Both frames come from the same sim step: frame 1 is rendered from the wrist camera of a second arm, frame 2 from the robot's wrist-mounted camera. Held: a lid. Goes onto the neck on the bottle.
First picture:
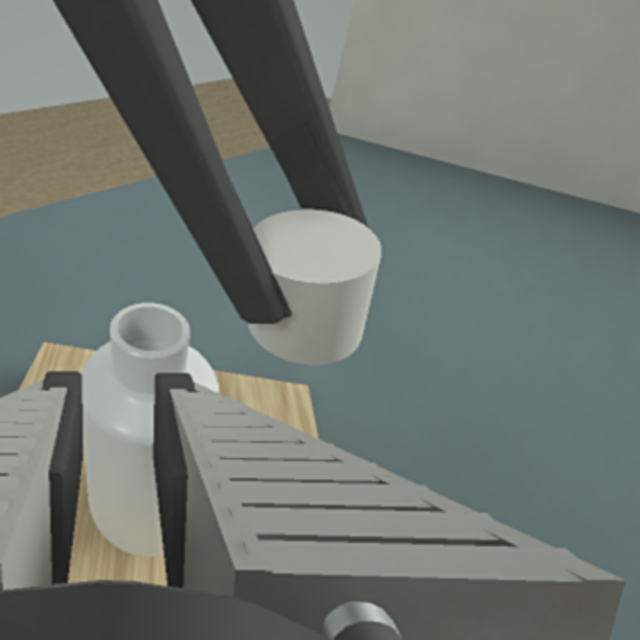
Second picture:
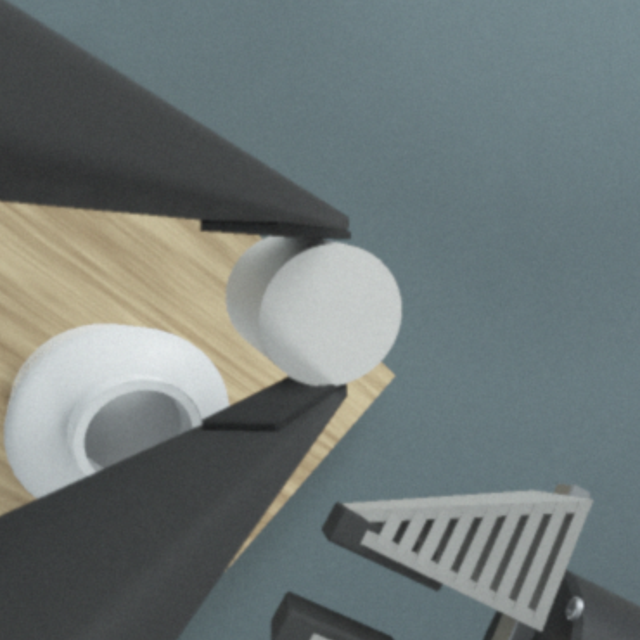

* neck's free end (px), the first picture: (149, 327)
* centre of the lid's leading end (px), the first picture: (302, 322)
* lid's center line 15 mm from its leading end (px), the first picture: (306, 283)
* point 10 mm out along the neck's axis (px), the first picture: (150, 302)
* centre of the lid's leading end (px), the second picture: (292, 294)
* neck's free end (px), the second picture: (140, 436)
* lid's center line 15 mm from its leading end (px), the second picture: (313, 305)
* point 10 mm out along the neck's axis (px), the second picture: (147, 444)
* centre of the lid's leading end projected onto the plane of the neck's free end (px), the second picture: (280, 295)
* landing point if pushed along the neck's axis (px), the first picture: (296, 345)
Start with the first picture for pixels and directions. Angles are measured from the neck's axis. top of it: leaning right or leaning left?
left
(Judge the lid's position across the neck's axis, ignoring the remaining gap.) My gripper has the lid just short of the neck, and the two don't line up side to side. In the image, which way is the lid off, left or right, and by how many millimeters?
Right, 43 mm
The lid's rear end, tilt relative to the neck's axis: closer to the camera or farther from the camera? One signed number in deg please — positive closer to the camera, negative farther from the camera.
7.6
